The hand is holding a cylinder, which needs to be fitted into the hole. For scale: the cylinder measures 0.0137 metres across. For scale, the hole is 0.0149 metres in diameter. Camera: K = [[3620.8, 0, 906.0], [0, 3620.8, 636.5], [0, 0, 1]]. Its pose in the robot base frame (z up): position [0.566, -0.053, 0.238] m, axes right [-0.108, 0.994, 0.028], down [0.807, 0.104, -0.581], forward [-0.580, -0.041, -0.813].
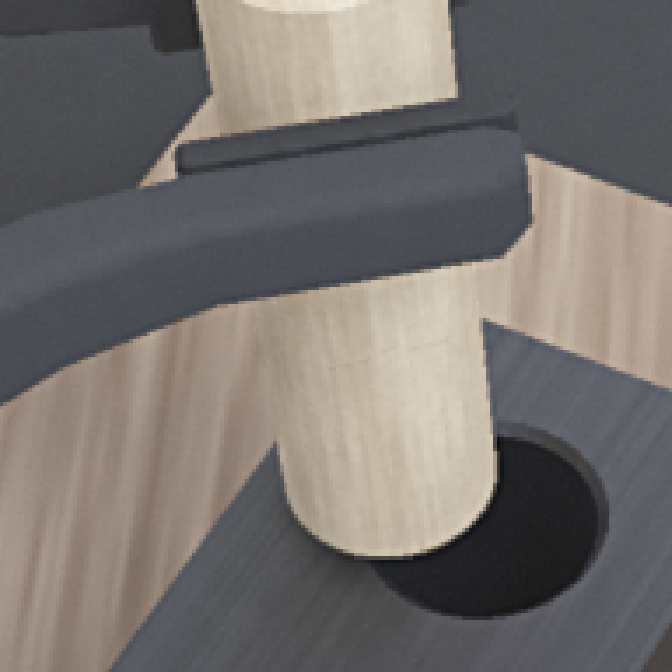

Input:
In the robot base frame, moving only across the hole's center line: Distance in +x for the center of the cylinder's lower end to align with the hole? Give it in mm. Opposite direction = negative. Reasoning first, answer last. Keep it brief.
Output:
Move right ≈ 5.7 mm, along [-0.28, 0.96, 0.00]
Move away from the camera ≈ -3.5 mm, along [-0.96, -0.28, 0.00]
x: 5.7 × -0.28 + -3.5 × -0.96 = 1.8 mm
=> +1.8

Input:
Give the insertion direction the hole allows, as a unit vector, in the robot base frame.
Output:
[0.00, 0.00, -1.00]

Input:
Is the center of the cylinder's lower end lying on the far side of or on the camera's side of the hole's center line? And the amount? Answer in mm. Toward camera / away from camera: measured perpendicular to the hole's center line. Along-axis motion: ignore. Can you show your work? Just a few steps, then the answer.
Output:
Lower end at (392, 484), hole at (484, 518)
Gap along the axis ≈ 0.2 mm
Pushed straight in, it lands at (392, 486)
Its miss has a component of 42.6 px away from the camera
Scale that way ≈ 12.06 px/mm
Offset = 42.6 / 12.06 = 3.5 mm
=> far side, 3.5 mm

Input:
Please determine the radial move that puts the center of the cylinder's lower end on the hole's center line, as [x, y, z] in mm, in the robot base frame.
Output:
[1.8, 6.4, 0.0]

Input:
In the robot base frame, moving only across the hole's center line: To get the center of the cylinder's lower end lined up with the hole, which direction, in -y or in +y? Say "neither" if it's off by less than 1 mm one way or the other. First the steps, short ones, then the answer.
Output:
Move right ≈ 5.7 mm, along [-0.28, 0.96, 0.00]
Move away from the camera ≈ -3.5 mm, along [-0.96, -0.28, 0.00]
y: 5.7 × 0.96 + -3.5 × -0.28 = 6.5 mm
=> +y

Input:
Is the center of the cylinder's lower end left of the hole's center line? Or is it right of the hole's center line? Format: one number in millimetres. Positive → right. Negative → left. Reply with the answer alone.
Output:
-5.7

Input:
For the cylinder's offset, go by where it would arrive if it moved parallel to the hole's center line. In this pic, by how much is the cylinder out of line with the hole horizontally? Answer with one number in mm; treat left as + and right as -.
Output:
+5.7 mm

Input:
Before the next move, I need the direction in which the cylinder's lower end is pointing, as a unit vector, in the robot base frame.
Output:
[0.00, 0.00, -1.00]

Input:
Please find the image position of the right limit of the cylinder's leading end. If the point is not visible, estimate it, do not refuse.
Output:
(477, 474)

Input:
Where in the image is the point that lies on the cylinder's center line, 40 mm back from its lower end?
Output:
(330, 50)

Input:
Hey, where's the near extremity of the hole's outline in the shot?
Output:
(496, 609)

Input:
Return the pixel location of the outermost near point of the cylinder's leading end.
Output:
(400, 552)

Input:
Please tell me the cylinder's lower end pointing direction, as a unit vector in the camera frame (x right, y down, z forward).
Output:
[-0.03, 0.58, 0.81]

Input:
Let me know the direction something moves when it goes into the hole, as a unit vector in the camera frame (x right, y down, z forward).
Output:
[-0.03, 0.58, 0.81]

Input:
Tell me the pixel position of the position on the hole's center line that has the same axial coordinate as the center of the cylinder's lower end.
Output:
(484, 516)

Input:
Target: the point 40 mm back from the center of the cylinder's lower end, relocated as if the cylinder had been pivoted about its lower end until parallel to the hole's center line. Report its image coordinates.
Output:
(330, 50)
